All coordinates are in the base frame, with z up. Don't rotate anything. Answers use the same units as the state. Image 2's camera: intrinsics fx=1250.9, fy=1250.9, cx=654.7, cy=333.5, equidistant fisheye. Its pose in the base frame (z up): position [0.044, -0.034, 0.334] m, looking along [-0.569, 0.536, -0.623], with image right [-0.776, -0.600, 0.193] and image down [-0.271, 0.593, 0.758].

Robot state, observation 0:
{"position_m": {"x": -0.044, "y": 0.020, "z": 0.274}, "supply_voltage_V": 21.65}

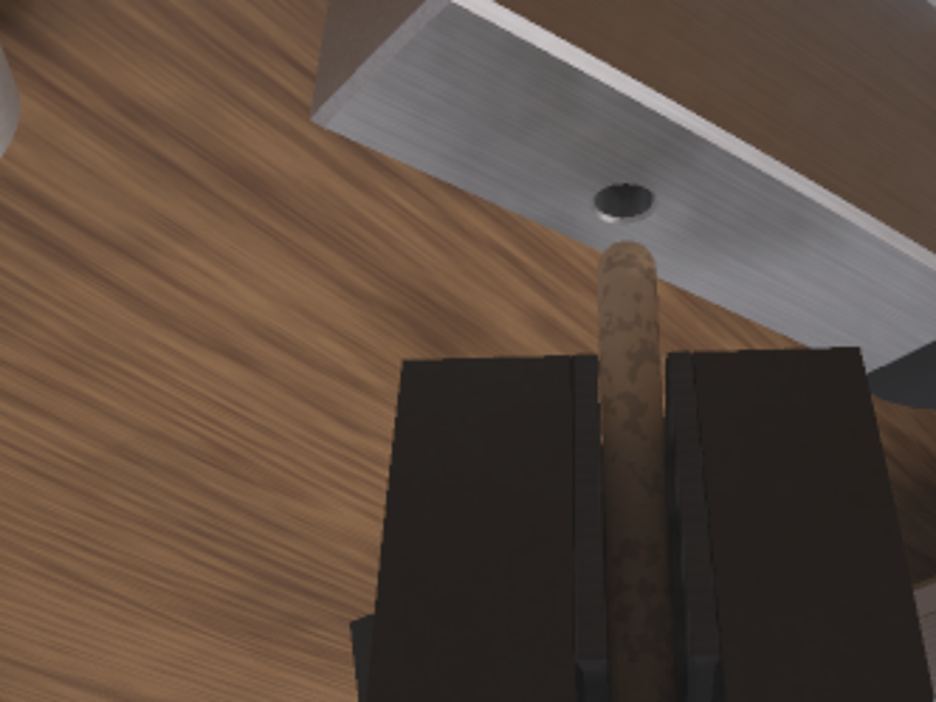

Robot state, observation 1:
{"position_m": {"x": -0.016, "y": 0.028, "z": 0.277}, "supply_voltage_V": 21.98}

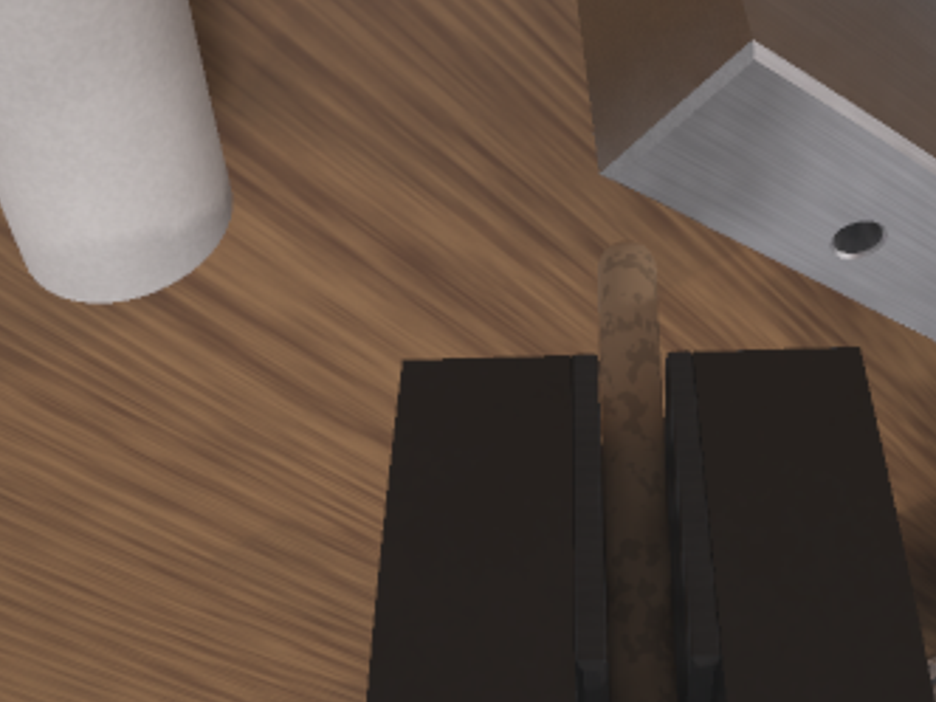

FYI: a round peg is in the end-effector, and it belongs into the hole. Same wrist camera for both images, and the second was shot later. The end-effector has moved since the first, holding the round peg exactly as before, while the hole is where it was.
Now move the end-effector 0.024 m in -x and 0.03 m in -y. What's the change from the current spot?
{"x": -0.024, "y": -0.030, "z": 0.000}
